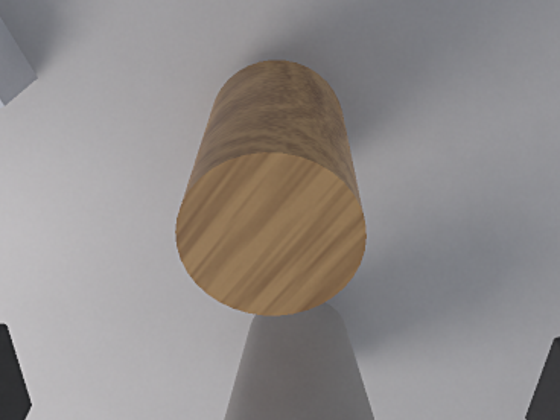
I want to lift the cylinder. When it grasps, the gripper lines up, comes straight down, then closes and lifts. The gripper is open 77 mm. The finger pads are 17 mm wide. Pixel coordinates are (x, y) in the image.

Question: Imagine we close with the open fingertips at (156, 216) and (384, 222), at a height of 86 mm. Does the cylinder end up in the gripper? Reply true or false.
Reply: true
